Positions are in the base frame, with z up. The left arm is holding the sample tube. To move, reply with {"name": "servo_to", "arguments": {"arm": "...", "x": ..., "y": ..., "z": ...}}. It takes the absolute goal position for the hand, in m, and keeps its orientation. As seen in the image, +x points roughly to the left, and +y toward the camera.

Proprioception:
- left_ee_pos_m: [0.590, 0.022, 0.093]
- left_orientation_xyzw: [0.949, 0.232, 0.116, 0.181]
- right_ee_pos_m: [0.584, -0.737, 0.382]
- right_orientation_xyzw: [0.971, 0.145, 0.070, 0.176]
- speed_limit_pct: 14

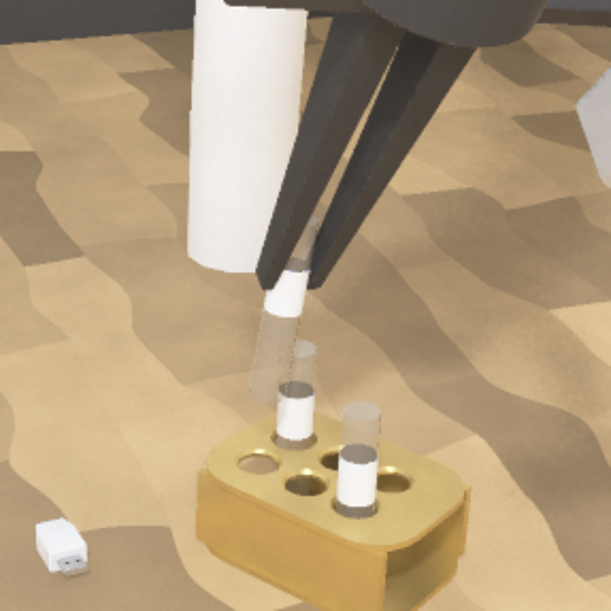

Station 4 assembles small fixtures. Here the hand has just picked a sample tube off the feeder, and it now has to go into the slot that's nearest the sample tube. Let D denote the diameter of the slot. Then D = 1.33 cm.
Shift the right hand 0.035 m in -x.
{"name": "servo_to", "arguments": {"arm": "right", "x": 0.549, "y": -0.737, "z": 0.382}}
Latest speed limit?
14%
